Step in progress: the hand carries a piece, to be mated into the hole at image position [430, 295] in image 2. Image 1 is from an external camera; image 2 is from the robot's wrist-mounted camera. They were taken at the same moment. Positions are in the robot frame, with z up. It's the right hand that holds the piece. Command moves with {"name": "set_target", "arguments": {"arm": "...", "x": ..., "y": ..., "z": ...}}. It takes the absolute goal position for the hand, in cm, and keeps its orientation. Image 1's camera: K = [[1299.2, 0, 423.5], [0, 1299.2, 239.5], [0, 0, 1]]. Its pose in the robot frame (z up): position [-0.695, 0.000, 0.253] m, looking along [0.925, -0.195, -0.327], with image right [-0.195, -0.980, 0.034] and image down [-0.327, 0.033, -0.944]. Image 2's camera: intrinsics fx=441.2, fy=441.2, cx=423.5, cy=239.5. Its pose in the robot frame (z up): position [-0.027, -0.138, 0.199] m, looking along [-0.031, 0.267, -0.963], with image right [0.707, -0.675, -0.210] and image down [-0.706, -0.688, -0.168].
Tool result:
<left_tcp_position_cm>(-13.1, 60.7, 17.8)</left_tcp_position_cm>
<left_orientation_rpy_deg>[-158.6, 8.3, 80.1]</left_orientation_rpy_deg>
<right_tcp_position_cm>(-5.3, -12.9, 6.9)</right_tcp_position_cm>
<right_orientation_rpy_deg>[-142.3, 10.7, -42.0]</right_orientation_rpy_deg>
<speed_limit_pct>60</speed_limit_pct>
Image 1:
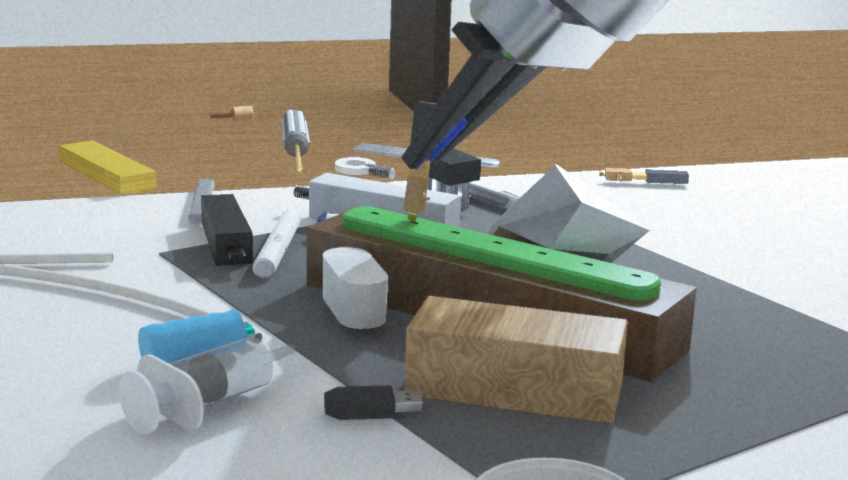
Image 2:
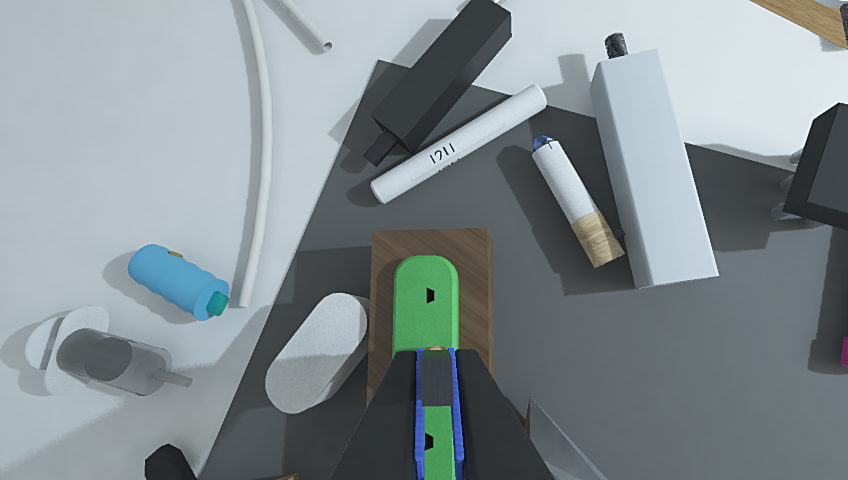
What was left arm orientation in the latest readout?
[-158.6, 8.3, 80.1]
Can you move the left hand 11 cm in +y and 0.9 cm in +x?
{"name": "set_target", "arguments": {"arm": "left", "x": -12.2, "y": 71.7, "z": 17.8}}
